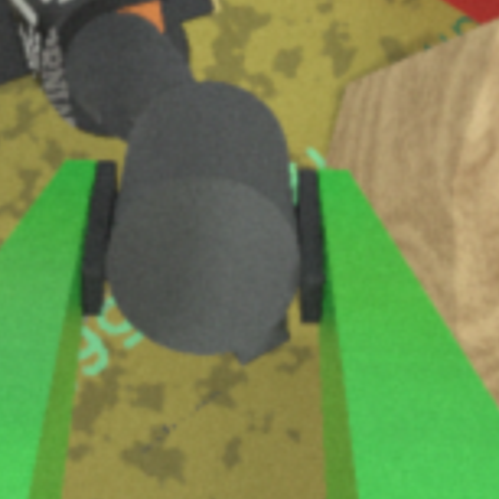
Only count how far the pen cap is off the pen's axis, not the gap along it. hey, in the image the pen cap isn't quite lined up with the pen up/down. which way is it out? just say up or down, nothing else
down

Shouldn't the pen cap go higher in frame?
Yes

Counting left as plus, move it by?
1.1 mm

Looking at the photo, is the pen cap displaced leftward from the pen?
No

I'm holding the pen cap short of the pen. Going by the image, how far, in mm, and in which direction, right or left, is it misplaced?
1.1 mm, right

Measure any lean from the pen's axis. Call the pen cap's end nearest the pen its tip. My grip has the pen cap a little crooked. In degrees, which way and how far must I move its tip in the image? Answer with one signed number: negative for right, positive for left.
19°
